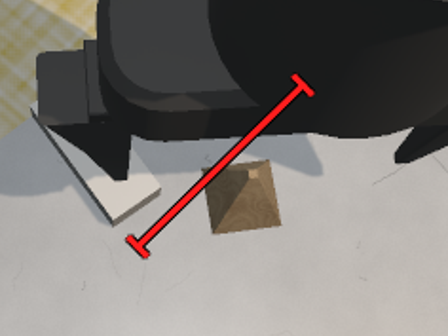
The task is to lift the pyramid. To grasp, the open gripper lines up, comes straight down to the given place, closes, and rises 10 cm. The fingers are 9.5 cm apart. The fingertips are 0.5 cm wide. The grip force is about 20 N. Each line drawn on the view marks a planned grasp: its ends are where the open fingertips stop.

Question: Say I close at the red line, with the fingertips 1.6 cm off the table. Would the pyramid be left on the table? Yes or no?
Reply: Yes
